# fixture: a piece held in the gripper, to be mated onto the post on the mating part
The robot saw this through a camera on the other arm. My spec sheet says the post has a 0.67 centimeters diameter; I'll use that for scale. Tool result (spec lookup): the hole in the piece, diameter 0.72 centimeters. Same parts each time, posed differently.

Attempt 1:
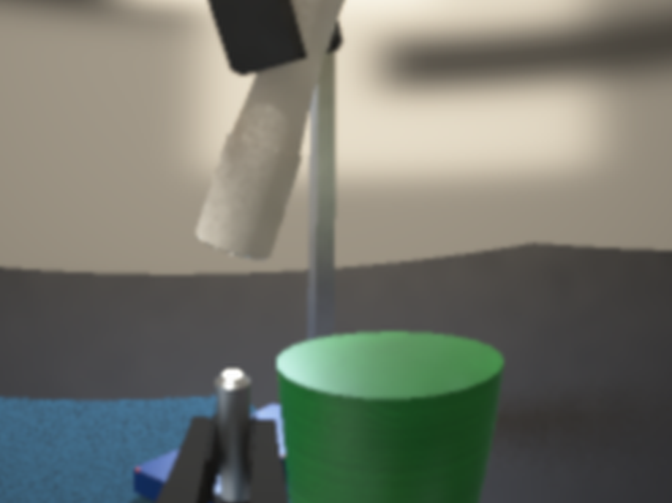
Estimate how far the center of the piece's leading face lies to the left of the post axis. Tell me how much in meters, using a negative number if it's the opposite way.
-0.0004
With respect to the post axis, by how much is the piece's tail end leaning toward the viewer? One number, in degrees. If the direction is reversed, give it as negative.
-1
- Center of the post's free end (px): [232, 374]
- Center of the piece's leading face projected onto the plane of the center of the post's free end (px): [234, 378]

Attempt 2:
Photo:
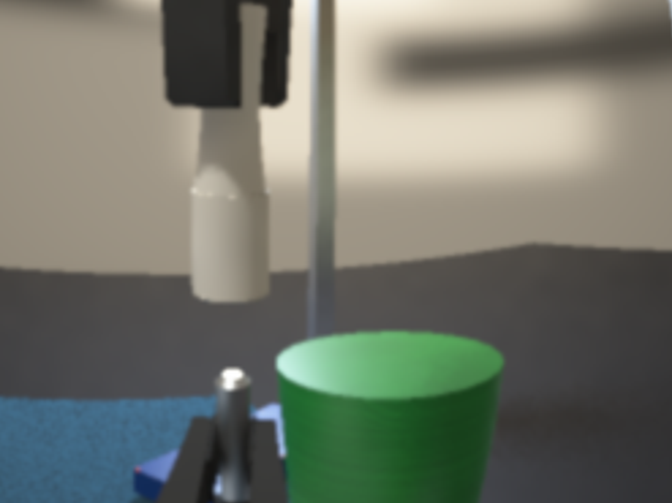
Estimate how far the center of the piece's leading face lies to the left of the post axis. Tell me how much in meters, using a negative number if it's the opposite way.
0.0000
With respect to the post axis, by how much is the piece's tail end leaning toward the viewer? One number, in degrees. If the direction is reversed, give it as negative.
0
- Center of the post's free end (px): [232, 374]
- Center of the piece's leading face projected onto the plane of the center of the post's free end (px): [232, 374]

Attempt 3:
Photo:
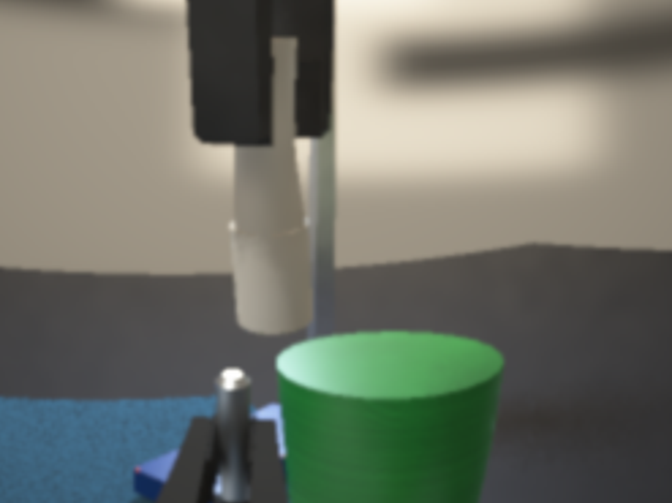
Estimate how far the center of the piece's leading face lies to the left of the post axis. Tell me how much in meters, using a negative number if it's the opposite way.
-0.0083
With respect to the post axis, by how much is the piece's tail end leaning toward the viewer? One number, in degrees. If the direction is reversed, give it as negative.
6
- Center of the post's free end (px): [232, 374]
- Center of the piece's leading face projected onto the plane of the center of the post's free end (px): [276, 372]

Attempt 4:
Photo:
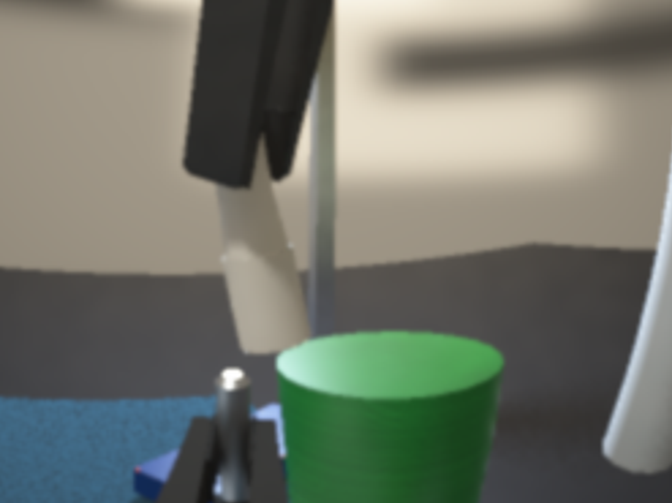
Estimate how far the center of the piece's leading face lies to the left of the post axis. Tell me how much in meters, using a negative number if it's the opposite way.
-0.0086
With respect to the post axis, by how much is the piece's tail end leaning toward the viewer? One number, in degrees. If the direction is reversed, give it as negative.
-4
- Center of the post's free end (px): [232, 374]
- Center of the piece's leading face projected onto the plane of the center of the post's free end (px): [276, 360]

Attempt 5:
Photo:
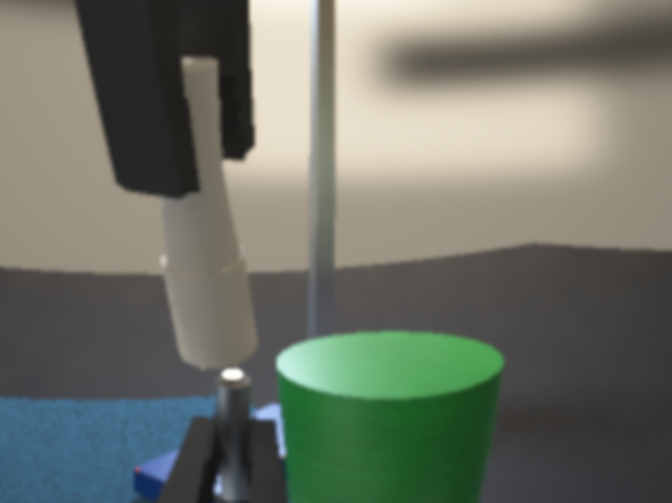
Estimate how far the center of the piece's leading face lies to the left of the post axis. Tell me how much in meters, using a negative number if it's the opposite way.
0.0025
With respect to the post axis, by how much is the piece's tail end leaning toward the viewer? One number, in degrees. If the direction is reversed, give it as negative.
13
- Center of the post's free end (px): [232, 374]
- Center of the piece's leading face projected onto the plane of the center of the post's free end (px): [219, 382]

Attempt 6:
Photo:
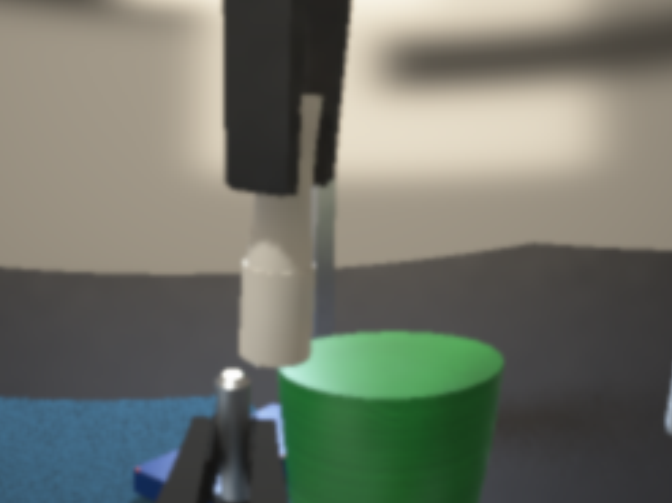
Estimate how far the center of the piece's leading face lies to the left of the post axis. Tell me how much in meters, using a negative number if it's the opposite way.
-0.0083
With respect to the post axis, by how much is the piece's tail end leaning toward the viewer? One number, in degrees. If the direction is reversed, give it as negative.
0
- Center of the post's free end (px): [232, 374]
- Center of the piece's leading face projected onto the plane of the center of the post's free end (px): [274, 362]

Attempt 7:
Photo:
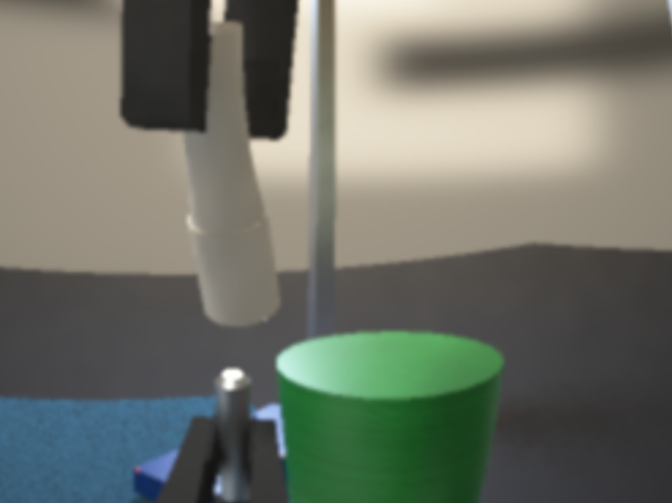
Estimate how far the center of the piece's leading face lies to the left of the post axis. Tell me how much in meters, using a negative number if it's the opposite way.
-0.0021
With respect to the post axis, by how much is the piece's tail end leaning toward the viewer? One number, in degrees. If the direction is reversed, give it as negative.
16
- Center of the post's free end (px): [232, 374]
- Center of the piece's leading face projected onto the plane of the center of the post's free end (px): [243, 372]
